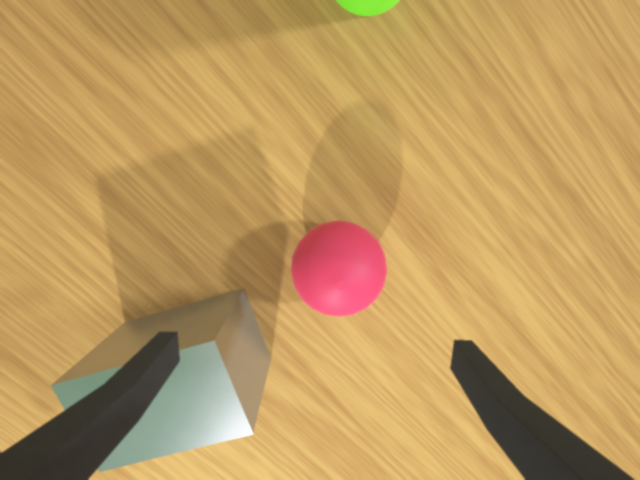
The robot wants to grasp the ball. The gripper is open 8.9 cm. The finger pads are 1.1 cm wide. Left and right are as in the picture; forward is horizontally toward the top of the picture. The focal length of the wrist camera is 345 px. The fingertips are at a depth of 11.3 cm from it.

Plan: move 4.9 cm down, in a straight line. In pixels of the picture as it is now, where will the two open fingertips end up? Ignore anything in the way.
(221, 289) and (412, 294)

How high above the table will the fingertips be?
4.1 cm

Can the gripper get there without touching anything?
Yes
